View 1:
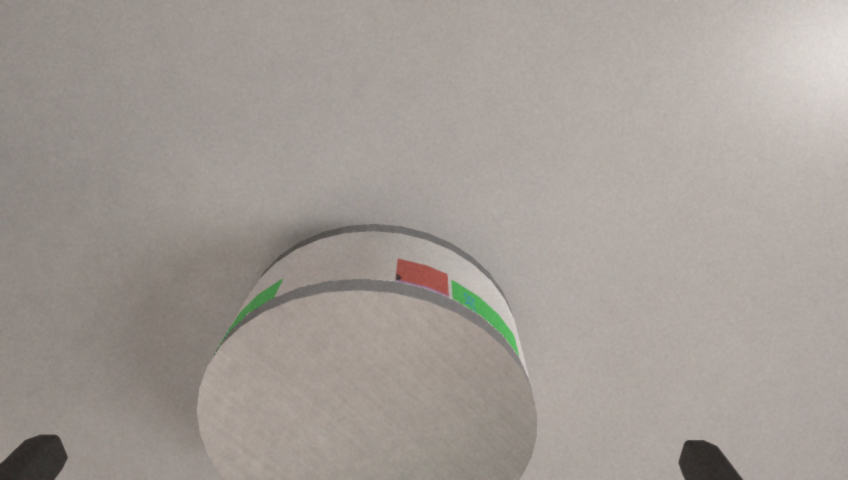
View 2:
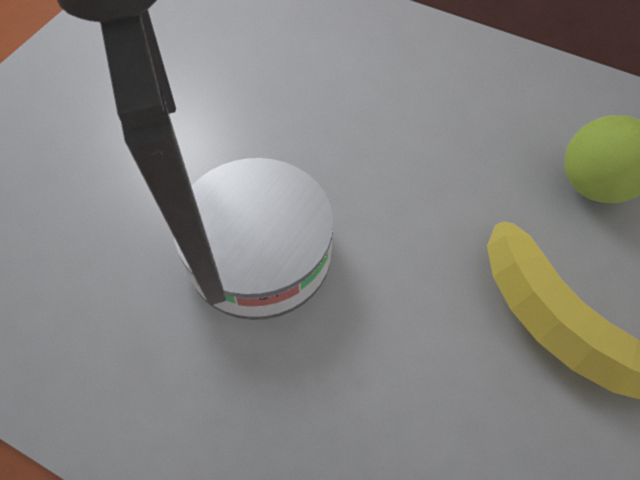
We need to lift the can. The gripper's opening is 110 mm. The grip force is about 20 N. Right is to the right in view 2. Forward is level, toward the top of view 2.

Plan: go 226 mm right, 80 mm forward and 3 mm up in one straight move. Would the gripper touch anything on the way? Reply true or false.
false
